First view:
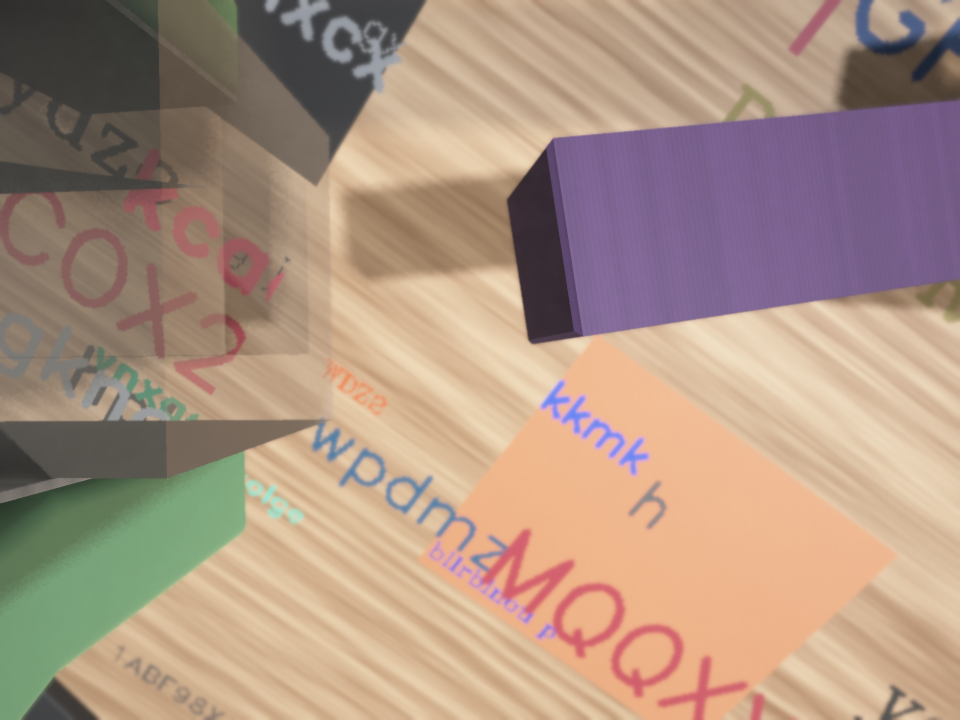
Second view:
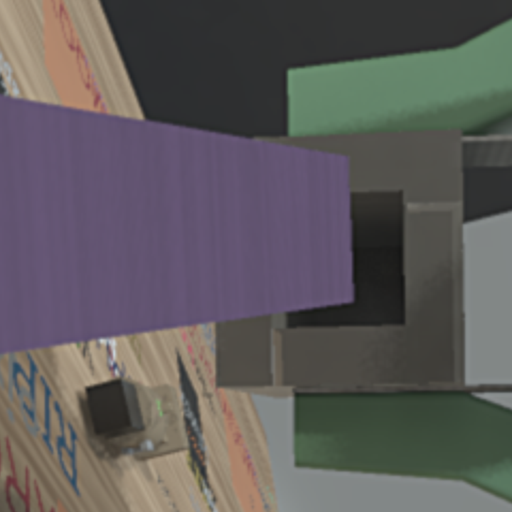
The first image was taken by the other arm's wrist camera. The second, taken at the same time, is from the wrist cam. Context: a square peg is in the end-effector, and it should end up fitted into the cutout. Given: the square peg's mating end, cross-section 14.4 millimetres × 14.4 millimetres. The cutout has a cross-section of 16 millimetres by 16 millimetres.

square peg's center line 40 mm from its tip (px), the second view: (87, 231)
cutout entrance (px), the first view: (272, 255)
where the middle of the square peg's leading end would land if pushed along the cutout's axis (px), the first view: (288, 262)

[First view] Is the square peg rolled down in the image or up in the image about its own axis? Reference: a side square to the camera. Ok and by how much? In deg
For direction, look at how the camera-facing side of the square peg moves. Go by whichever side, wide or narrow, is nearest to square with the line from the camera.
up, 9°
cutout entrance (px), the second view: (337, 259)
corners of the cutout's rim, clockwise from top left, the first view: (221, 117), (306, 183), (309, 354), (225, 354)
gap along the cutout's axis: 21.2 mm
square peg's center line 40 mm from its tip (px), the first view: (938, 205)
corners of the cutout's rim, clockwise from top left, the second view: (269, 195), (403, 190), (405, 325), (271, 328)
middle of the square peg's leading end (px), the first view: (535, 256)

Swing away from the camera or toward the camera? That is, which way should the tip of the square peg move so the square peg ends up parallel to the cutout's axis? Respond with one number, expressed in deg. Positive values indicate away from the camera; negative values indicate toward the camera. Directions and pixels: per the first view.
15

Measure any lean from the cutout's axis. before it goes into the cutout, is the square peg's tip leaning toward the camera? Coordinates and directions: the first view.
yes
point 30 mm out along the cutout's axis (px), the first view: (650, 245)
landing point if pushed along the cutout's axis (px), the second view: (309, 259)
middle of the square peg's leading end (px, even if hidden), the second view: (285, 232)

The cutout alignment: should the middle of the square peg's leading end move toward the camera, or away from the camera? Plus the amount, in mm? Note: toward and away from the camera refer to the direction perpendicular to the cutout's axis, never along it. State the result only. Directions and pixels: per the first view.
toward, 3.2 mm
